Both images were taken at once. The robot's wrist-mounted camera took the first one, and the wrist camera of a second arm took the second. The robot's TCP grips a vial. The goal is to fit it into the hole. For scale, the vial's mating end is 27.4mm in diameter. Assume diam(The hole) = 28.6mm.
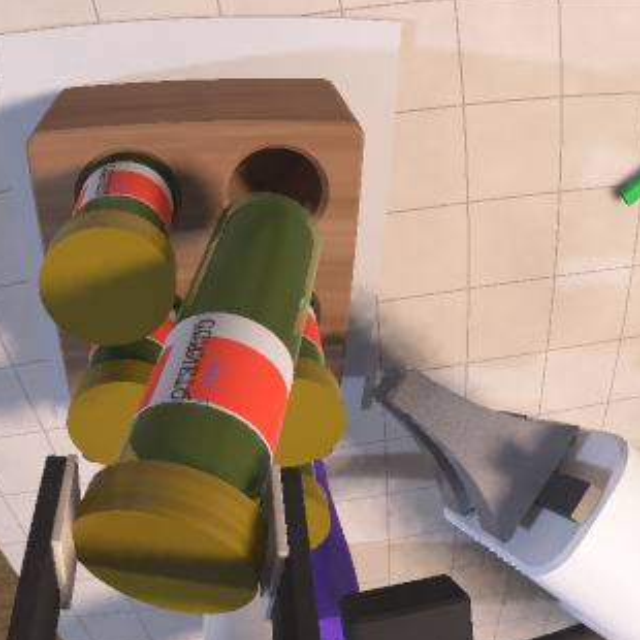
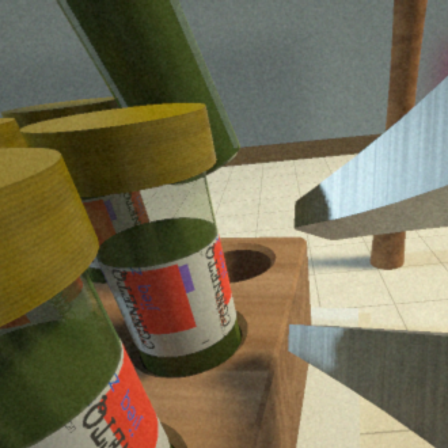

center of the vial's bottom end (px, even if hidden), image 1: [269, 235]
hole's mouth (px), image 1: [275, 193]
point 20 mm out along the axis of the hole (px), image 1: [282, 222]
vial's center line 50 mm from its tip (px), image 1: [225, 370]
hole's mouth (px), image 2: [233, 261]
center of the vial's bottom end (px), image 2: [203, 165]
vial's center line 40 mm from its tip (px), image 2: [126, 13]
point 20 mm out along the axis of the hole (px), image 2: [222, 209]
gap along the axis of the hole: 33.4 mm
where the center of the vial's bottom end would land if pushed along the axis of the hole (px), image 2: [223, 258]
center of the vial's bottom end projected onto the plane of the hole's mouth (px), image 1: [260, 185]
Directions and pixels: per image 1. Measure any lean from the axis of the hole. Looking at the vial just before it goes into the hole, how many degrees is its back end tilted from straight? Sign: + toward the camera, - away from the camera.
-5°
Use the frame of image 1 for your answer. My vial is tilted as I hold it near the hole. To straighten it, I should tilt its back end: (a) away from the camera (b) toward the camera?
b
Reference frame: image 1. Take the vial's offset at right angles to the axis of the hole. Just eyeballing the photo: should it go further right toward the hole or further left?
It should go further right.
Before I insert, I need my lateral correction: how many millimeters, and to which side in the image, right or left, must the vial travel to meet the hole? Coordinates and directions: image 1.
4.0 mm, right
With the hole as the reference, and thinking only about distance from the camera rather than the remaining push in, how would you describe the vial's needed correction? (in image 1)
Further from the camera
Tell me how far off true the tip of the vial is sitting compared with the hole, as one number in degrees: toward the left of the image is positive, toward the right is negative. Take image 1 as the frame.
-16°
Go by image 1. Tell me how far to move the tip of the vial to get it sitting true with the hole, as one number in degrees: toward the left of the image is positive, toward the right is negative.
16°
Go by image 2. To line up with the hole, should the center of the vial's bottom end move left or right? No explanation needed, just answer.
right
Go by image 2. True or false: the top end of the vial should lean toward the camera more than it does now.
False
